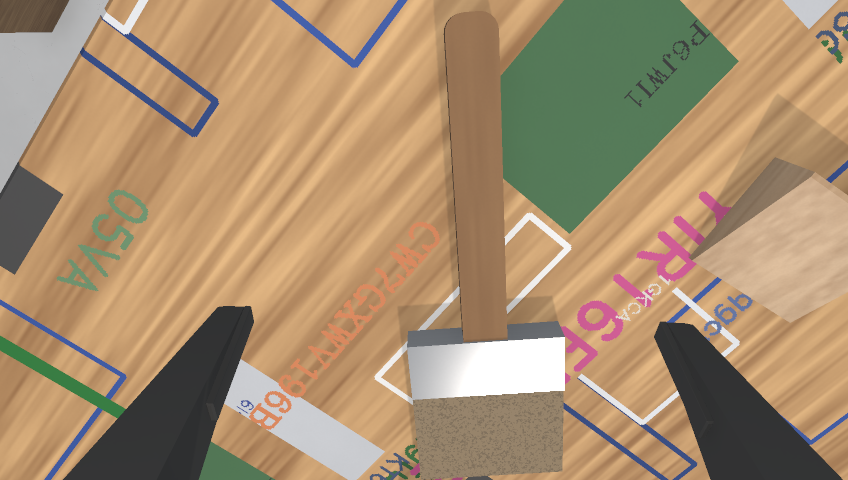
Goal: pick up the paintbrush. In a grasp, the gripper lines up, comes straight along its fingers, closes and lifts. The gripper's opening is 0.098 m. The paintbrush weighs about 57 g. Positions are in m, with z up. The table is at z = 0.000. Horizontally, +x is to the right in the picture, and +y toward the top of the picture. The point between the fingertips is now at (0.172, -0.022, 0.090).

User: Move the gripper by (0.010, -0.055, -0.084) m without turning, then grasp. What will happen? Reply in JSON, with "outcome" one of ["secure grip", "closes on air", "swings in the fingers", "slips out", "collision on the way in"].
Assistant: {"outcome": "secure grip"}
